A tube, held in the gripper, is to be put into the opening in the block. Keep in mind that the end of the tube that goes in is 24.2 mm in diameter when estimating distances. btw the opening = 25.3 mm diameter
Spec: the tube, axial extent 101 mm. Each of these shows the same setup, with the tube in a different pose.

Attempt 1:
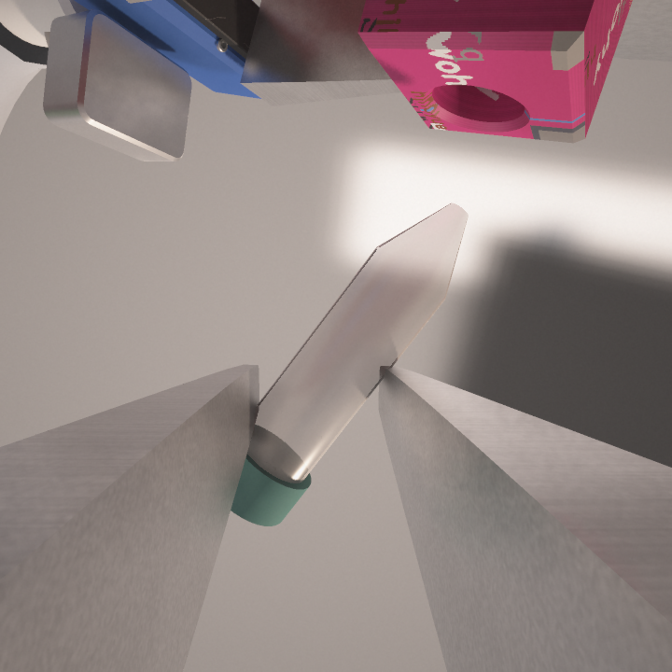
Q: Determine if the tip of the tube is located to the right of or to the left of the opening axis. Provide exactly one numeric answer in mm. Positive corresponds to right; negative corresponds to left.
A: 3.9
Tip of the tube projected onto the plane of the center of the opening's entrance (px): (490, 110)

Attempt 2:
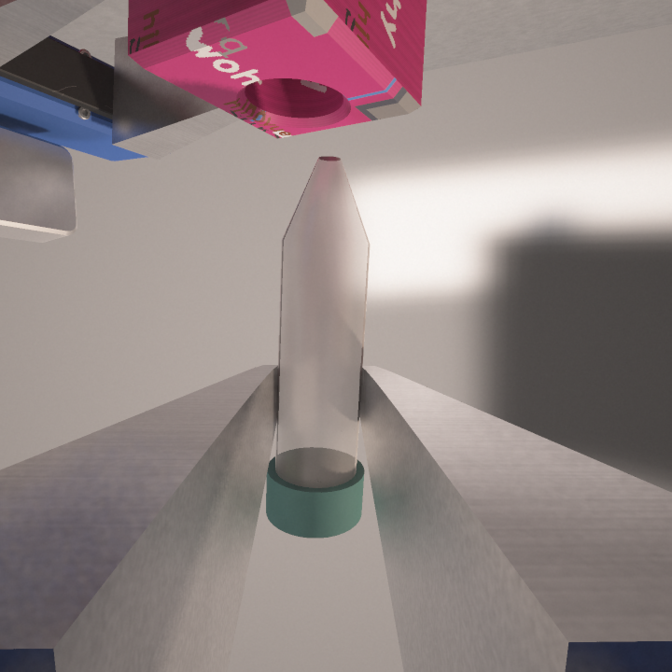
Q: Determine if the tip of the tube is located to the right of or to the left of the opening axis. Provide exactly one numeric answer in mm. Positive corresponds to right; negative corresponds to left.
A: 9.7
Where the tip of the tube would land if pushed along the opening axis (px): (331, 112)
